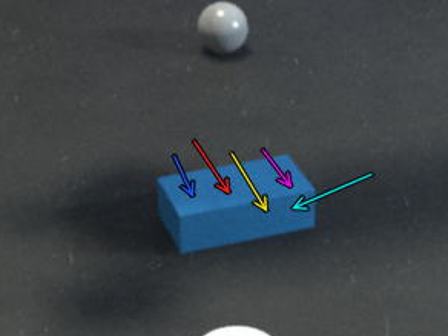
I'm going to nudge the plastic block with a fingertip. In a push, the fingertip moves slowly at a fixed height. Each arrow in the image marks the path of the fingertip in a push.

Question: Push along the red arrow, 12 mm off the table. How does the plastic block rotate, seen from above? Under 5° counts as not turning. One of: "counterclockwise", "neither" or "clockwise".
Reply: neither
